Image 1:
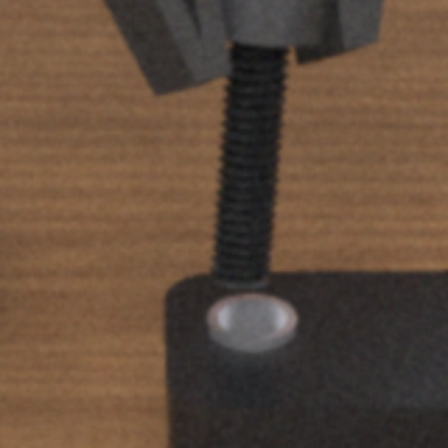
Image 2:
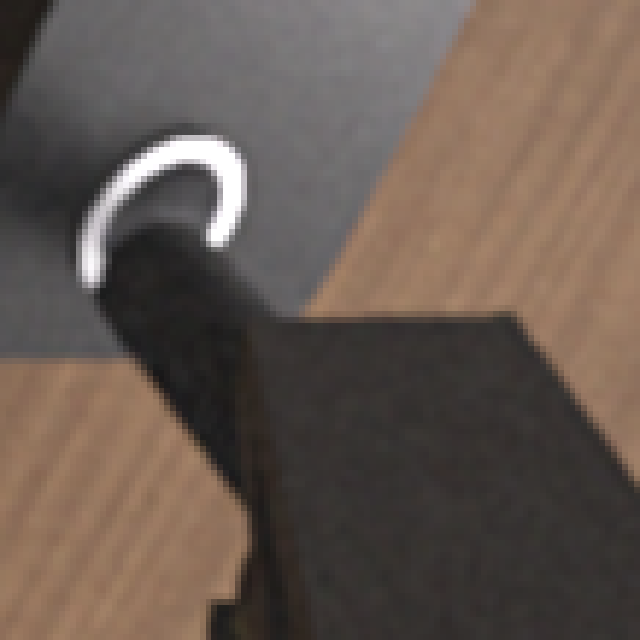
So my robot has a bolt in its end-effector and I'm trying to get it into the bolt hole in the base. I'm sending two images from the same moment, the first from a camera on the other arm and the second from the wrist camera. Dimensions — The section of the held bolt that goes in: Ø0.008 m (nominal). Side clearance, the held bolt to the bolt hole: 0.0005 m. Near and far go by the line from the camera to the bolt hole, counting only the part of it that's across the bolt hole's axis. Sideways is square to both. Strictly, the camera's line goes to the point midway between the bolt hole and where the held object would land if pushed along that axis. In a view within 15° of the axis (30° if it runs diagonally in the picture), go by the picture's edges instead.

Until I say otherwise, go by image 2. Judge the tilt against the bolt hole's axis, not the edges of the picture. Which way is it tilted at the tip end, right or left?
right
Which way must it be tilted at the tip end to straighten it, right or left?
left
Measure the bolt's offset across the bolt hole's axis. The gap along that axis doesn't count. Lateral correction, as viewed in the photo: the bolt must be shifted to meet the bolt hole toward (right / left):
Right
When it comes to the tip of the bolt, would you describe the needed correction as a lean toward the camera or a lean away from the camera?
Toward
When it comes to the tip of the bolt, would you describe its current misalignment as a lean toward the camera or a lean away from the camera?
Away
